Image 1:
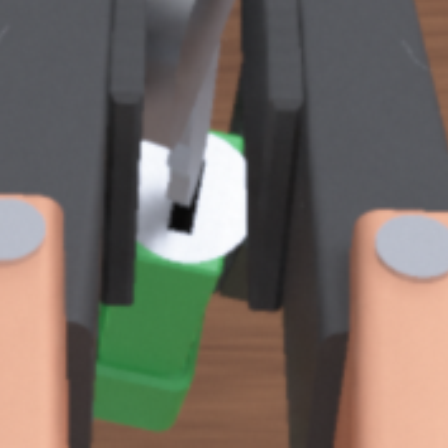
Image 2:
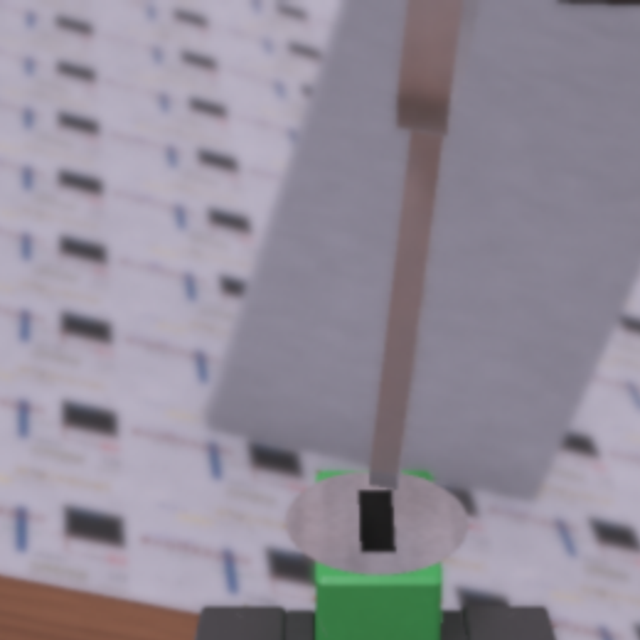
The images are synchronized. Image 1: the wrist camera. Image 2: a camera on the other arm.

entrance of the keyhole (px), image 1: [186, 194]
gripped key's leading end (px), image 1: [182, 192]
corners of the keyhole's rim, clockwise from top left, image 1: [181, 153], [207, 159], [192, 236], [166, 230]
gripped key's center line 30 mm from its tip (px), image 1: [197, 42]
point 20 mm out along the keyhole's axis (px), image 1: [215, 106]
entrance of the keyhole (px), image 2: [376, 521]
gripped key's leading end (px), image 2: [385, 479]
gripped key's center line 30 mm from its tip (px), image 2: [436, 84]
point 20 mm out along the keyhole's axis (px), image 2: [382, 275]
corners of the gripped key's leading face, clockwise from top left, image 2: [373, 468], [401, 473], [397, 489], [369, 485]
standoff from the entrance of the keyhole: 2.9 mm
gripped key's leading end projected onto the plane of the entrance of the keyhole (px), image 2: [384, 512]
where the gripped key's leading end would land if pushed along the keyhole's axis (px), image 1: [178, 203]
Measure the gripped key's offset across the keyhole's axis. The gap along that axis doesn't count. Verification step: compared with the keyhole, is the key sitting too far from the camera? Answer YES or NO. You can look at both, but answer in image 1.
NO
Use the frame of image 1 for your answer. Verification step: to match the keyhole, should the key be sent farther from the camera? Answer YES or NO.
YES
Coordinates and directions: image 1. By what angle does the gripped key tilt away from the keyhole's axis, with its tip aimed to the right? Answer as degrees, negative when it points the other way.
5
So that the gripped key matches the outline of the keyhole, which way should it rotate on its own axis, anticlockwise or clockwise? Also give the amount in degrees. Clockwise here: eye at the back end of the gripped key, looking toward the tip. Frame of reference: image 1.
anticlockwise, 9°
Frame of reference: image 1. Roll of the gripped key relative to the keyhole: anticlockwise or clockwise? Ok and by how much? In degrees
clockwise, 9°
